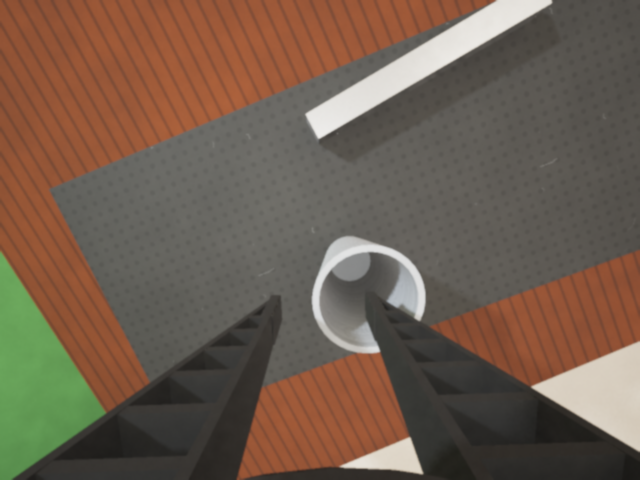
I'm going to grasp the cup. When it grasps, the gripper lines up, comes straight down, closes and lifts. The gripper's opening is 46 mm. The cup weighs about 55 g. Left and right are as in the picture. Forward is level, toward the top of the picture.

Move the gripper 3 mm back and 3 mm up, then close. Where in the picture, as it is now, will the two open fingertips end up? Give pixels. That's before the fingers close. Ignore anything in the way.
[280, 315] and [365, 312]

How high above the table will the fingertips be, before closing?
106 mm

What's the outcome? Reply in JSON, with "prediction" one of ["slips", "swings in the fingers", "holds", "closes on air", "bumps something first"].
{"prediction": "closes on air"}

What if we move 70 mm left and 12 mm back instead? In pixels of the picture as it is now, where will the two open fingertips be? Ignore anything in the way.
[156, 328] and [238, 325]

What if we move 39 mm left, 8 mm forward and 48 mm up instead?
[164, 336] and [283, 332]

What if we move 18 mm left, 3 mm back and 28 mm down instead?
[260, 295] and [331, 292]

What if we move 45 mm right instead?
[363, 307] and [446, 304]
